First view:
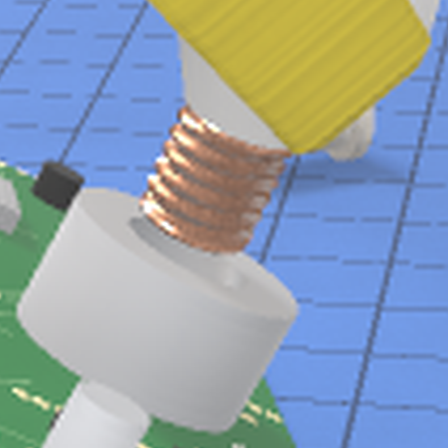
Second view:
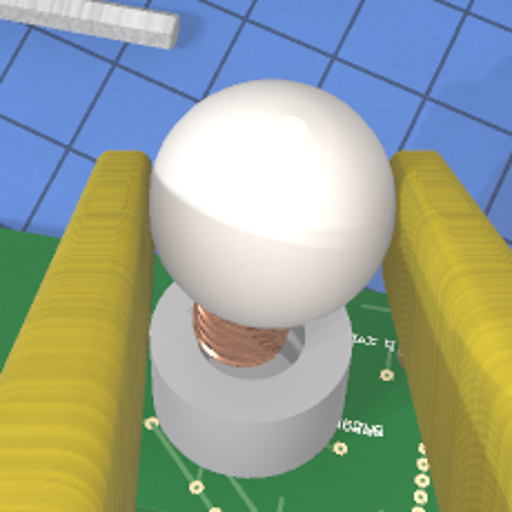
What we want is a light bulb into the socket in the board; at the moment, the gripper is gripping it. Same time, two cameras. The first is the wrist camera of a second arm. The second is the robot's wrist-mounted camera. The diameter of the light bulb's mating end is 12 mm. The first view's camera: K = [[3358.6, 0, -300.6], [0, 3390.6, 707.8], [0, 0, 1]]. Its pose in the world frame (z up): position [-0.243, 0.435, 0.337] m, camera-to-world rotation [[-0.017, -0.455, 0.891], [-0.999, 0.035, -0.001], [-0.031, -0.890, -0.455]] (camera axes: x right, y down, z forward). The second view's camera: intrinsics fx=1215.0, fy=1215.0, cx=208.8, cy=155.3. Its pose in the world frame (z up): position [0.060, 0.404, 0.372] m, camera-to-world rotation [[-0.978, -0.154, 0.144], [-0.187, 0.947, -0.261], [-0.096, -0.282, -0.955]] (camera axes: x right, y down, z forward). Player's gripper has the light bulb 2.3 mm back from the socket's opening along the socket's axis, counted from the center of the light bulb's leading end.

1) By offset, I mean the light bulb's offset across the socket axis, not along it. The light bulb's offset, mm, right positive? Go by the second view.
-1.4 mm

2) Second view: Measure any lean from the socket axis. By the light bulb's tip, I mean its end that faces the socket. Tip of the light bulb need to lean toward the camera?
Yes

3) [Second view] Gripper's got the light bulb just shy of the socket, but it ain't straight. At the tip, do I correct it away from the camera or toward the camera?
Toward

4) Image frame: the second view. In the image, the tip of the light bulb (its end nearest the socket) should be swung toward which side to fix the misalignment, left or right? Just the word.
right

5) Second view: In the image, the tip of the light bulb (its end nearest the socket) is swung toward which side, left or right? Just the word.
left
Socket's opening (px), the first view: (188, 252)
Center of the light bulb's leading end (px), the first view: (192, 224)
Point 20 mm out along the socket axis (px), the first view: (289, 71)
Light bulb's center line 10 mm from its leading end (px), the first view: (233, 135)
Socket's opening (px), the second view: (251, 333)
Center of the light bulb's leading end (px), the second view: (240, 324)
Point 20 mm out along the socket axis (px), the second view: (255, 228)
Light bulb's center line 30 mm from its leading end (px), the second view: (275, 187)
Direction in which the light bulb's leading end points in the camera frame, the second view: [-0.10, 0.57, 0.81]
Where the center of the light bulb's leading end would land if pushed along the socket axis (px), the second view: (239, 335)
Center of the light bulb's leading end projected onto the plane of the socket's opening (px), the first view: (181, 245)
